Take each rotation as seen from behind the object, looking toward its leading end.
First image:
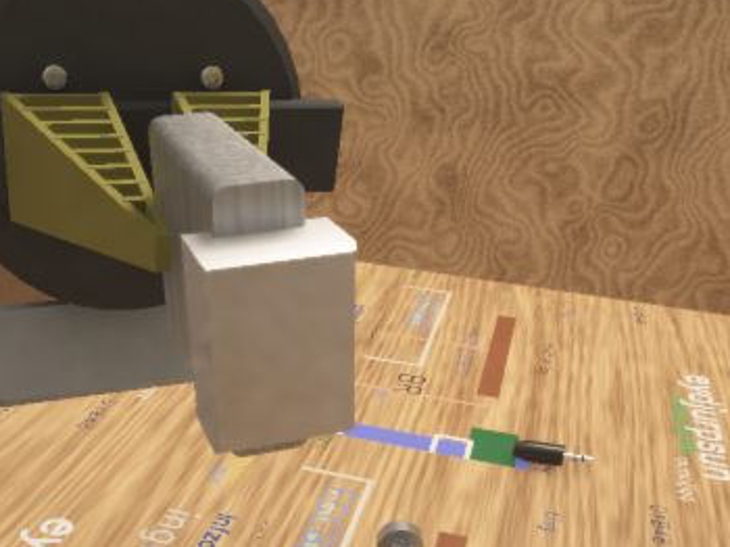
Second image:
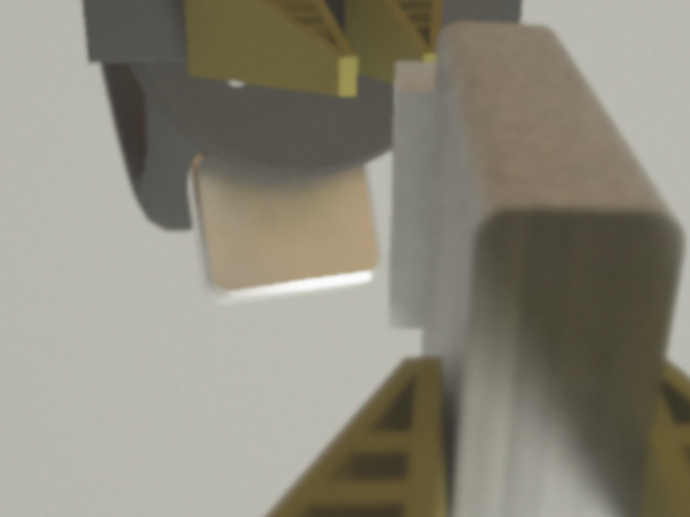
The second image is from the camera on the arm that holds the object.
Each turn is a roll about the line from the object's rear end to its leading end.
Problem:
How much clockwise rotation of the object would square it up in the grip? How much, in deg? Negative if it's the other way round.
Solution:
-5

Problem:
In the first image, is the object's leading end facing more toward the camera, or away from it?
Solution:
toward

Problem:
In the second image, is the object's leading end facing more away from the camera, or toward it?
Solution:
away
